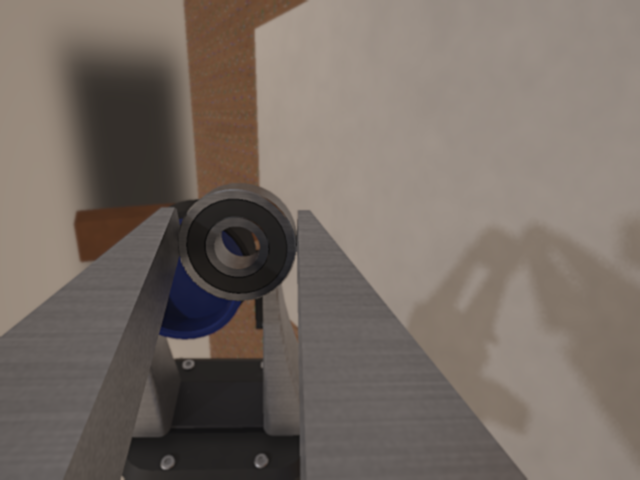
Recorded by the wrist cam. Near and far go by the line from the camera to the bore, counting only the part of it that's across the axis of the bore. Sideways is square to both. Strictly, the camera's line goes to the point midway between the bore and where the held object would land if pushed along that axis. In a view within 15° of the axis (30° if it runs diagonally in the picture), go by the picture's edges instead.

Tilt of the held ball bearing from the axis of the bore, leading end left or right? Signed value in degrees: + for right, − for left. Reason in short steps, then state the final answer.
Leading end at (242, 237)
10 mm back along its center line: (234, 252)
If it were straight, that would be at (237, 252)
The difference has a component of 2.1 px left
At about 5.34 px/mm, that's 2.1 / 5.34 = 0.4 mm
Its back end leans asin(0.4 / 10) = 2° that way, so its leading end points right
So: 2

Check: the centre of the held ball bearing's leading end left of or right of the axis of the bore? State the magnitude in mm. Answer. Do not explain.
7.1 mm right

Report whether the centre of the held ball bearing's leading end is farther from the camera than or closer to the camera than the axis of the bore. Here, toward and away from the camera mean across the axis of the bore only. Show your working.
Leading end at (242, 237), bore at (181, 286)
Gap along the axis ≈ 3.4 mm
Pushed straight in, it lands at (244, 232)
Its miss has a component of 75.0 px closer to the camera
Scale that way ≈ 4.17 px/mm
Offset = 75.0 / 4.17 = 18.0 mm
So: Closer
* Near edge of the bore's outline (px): (202, 242)
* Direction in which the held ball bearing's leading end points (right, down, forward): [-0.04, -0.32, 0.95]
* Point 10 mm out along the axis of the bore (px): (169, 306)
